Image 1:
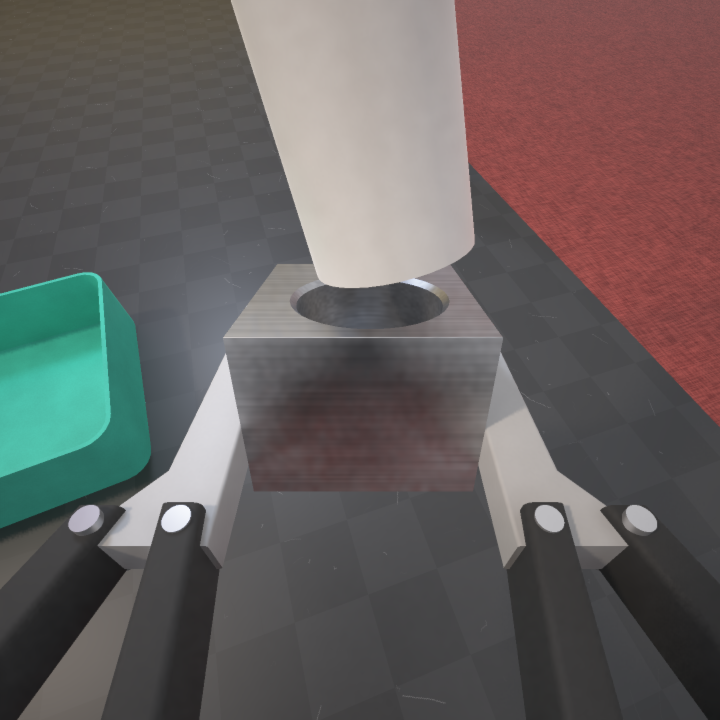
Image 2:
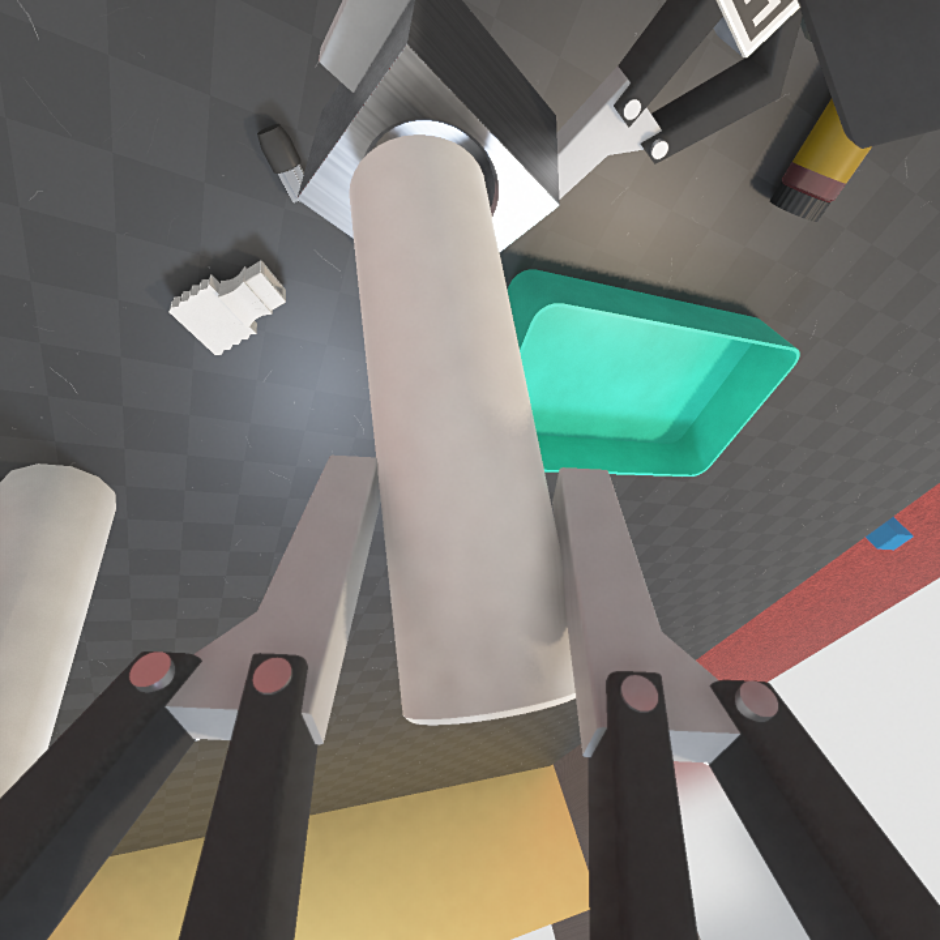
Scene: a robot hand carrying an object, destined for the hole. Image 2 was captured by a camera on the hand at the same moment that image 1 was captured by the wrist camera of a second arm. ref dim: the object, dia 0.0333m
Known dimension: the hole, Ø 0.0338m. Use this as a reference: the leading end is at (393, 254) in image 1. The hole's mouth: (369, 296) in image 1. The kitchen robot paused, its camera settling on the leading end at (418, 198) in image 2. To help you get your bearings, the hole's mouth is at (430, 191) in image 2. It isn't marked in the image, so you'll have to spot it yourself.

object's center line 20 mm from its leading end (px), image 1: (372, 149)
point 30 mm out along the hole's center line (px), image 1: (370, 147)
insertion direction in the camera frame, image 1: [0.00, 0.87, 0.49]
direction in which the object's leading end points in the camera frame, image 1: [0.23, 0.82, 0.52]
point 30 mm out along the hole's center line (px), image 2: (420, 275)
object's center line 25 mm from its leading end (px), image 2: (431, 283)
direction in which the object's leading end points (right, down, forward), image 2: [-0.15, -0.94, 0.29]
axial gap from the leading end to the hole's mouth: 10 mm
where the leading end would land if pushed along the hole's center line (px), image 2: (422, 171)
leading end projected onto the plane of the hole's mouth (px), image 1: (391, 300)

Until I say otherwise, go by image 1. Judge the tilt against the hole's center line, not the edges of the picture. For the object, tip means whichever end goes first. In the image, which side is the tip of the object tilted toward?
Right

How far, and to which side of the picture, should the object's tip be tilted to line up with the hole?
13.3° to the left

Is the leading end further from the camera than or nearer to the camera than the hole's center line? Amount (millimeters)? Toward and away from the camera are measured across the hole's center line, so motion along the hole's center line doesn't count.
3 mm nearer

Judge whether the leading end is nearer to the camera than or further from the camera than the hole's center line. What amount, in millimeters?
3 mm nearer

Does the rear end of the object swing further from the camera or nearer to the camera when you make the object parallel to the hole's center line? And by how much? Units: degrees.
3.1° further

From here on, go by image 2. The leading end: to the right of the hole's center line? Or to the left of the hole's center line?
left

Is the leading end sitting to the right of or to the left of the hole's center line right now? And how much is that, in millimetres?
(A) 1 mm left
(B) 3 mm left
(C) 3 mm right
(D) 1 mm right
B

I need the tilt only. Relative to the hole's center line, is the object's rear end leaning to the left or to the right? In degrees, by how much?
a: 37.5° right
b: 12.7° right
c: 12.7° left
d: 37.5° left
b

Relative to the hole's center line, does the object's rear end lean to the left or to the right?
right
